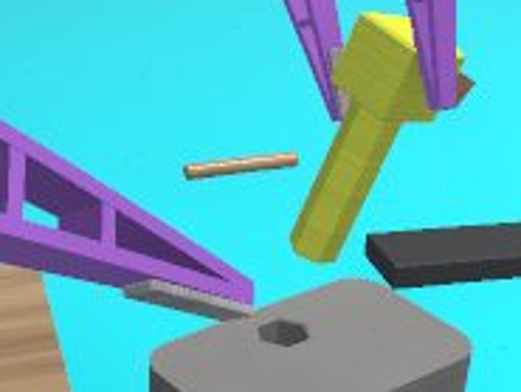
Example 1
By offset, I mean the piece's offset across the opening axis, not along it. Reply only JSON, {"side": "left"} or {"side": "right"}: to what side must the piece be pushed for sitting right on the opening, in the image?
{"side": "left"}
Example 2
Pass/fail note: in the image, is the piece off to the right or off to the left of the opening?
Off to the right
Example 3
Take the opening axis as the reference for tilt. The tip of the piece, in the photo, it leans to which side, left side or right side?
left
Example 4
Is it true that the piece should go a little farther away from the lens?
No
